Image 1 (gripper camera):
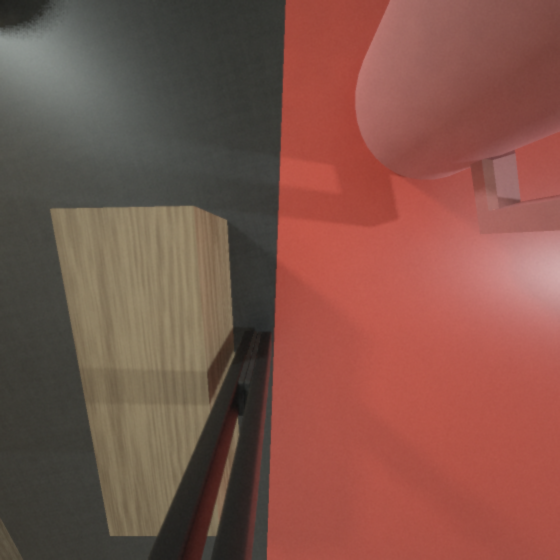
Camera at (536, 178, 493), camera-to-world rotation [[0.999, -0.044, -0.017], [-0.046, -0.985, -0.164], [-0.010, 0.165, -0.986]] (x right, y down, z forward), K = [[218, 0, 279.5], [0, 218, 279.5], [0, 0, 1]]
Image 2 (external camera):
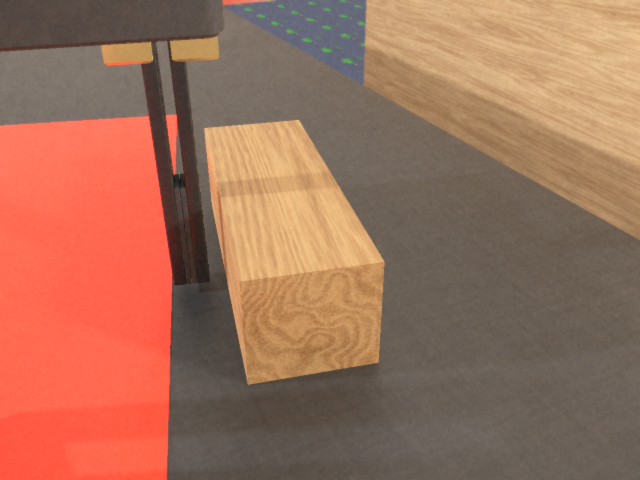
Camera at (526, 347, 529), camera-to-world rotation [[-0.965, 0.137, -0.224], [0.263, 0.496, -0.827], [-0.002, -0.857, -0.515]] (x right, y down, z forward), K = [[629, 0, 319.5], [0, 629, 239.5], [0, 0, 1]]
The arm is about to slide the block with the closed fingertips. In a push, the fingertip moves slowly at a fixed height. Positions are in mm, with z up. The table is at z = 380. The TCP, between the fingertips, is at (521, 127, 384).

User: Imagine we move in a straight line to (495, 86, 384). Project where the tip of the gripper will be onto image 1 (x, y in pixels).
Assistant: (217, 411)

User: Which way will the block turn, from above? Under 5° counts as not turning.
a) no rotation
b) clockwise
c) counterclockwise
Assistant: b

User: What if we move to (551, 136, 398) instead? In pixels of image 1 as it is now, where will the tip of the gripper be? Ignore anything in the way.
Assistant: (319, 335)
